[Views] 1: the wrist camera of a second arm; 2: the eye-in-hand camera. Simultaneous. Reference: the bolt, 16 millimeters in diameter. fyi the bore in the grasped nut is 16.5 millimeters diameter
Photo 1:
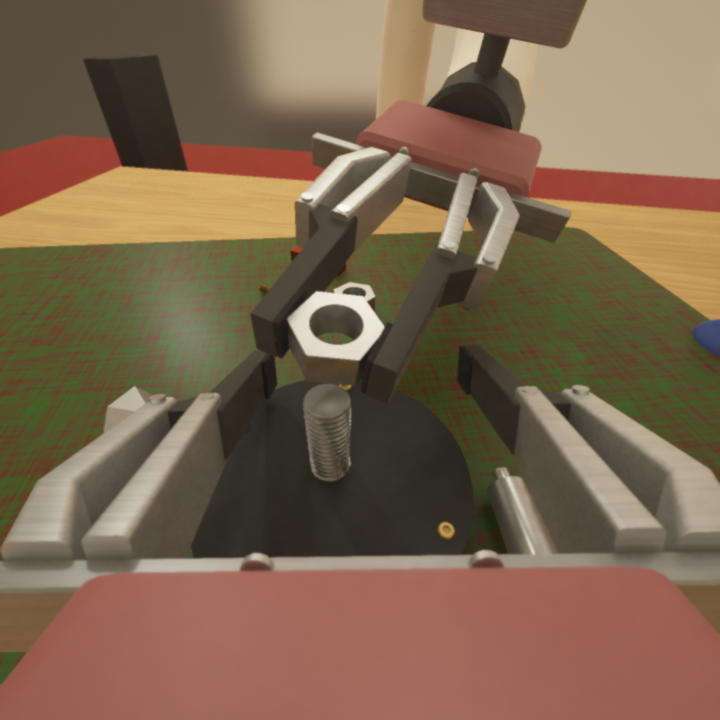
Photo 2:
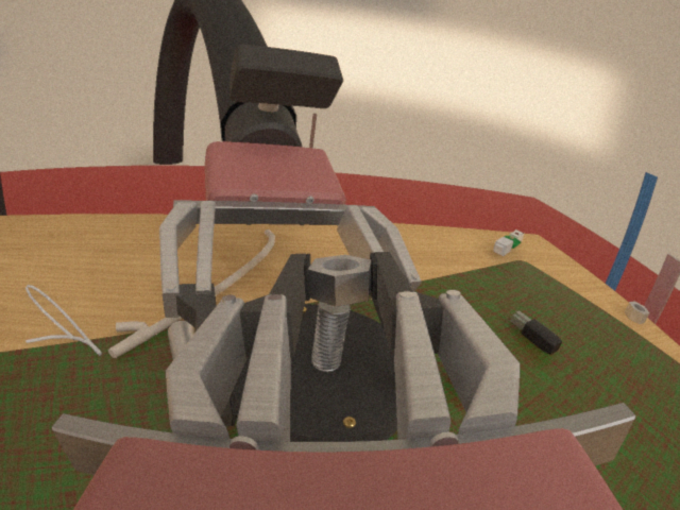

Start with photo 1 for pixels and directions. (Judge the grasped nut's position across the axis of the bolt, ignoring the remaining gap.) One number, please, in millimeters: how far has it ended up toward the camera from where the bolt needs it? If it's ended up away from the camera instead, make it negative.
-9.2 mm
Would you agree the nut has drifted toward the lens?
No
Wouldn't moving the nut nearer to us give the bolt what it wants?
Yes
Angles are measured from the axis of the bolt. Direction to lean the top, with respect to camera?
Away from the camera.
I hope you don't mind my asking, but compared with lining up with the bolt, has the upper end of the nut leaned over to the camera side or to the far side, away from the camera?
Camera side
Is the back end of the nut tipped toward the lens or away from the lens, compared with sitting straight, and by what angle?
Toward the lens, 12°
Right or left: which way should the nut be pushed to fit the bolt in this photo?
It should be pushed to the left.
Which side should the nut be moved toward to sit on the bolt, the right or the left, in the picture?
left
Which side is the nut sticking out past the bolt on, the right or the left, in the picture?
right
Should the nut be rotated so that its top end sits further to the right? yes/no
no
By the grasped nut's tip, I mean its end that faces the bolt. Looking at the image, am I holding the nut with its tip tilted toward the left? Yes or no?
Yes
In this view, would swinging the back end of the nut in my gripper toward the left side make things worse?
No
